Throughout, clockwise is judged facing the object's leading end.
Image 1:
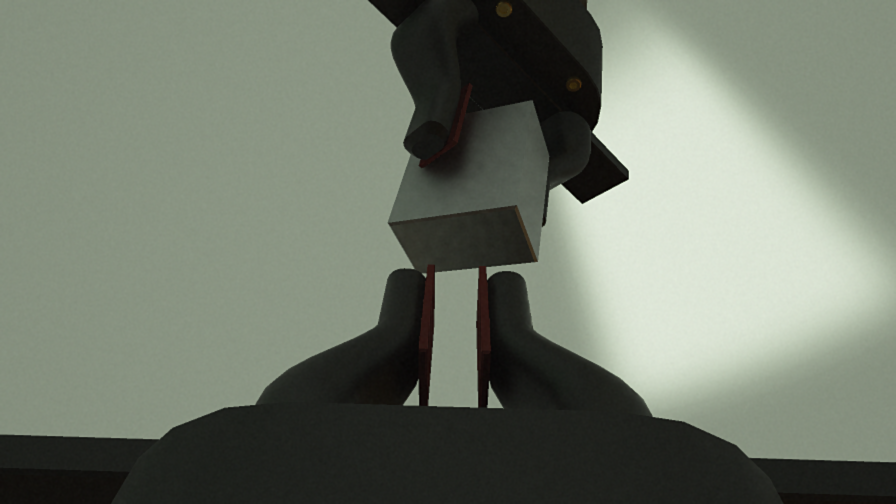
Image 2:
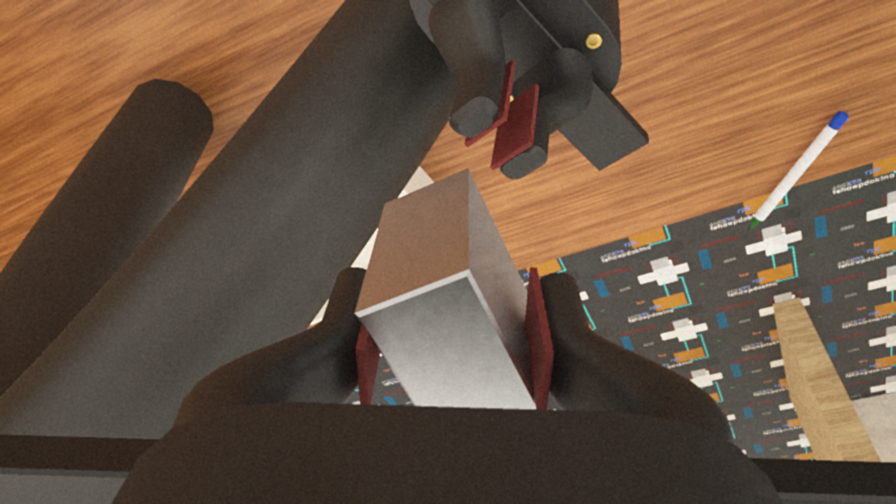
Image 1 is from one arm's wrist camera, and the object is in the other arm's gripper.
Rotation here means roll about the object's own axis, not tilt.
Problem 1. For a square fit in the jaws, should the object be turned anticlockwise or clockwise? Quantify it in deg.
Anticlockwise, 26°
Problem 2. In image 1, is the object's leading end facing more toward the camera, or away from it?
Toward
